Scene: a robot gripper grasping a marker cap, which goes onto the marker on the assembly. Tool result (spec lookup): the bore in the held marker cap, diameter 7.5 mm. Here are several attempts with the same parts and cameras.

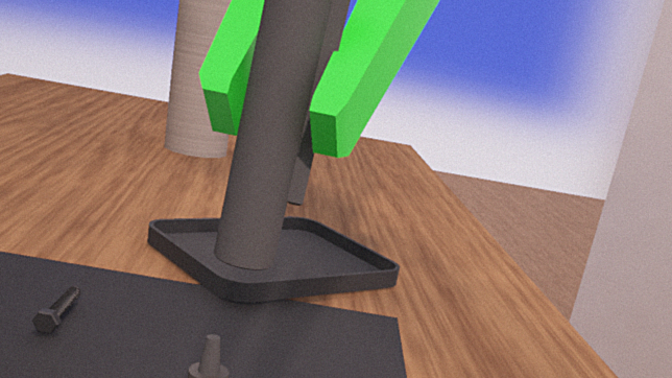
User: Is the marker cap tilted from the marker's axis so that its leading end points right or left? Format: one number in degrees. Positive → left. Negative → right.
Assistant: 4

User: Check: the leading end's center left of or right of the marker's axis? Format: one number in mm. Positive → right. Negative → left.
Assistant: 2.9

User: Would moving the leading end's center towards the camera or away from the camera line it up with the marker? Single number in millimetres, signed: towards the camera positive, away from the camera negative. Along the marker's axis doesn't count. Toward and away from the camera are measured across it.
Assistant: 8.3
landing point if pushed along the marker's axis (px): (234,318)
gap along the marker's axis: 10.3 mm

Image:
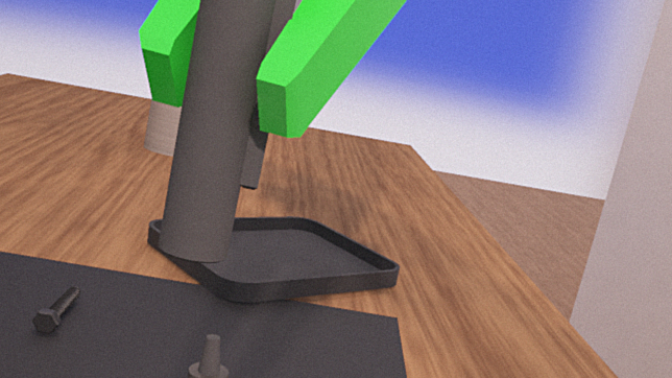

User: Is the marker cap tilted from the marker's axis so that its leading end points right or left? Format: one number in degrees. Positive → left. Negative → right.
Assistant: 3

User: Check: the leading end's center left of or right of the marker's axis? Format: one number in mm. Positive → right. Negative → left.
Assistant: -4.5

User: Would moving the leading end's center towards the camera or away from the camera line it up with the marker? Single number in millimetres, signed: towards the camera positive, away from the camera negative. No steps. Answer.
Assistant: -3.5
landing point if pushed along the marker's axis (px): (181,343)
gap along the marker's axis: 14.2 mm

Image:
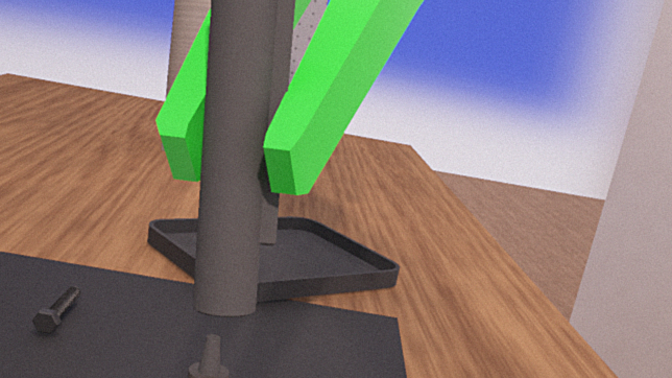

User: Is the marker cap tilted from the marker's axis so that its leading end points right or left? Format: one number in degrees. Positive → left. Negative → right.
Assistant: -4

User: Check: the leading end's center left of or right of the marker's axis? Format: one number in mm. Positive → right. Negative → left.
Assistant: 1.0

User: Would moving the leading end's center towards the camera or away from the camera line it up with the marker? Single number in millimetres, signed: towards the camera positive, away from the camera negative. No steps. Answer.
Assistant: 3.2
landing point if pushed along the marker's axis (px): (221,329)
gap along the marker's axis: 3.4 mm

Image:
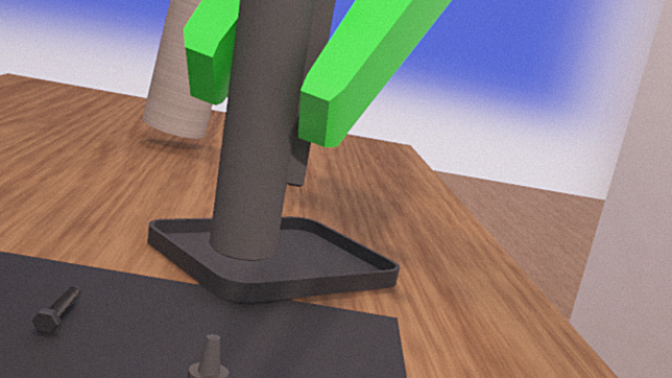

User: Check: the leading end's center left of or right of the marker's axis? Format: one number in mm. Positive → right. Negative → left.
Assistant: 2.4

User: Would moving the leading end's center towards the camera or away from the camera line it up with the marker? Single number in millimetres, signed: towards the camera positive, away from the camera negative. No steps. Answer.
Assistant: -1.6
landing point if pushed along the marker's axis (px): (229,343)
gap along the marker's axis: 15.3 mm

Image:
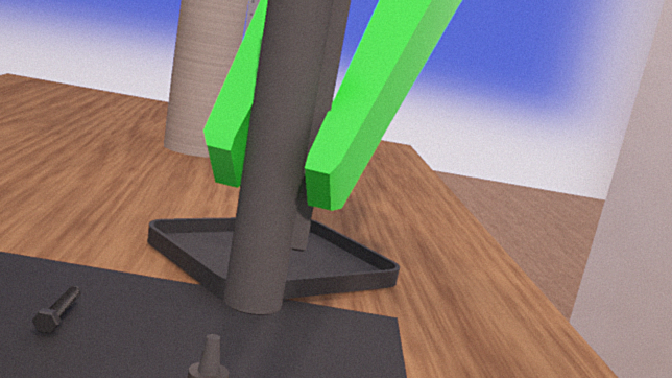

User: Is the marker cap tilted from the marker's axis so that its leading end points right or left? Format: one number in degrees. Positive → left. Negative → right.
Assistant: 1

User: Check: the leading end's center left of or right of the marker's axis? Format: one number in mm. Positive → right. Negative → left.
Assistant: 5.3

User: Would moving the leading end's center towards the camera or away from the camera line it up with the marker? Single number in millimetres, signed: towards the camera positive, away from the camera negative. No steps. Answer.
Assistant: 10.9
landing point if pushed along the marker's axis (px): (250,314)
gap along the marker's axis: 1.9 mm

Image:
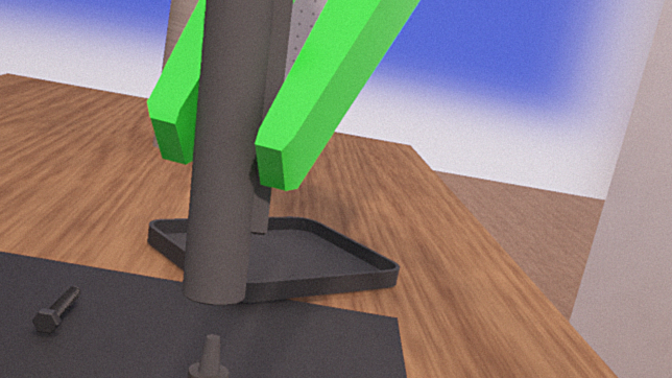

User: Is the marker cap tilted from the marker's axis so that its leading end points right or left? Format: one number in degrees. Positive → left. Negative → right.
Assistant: -2

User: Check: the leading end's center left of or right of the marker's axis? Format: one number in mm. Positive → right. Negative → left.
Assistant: -0.8

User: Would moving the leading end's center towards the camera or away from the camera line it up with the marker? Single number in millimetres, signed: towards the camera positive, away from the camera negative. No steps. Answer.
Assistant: 4.2
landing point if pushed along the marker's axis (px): (209,325)
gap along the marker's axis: 5.1 mm
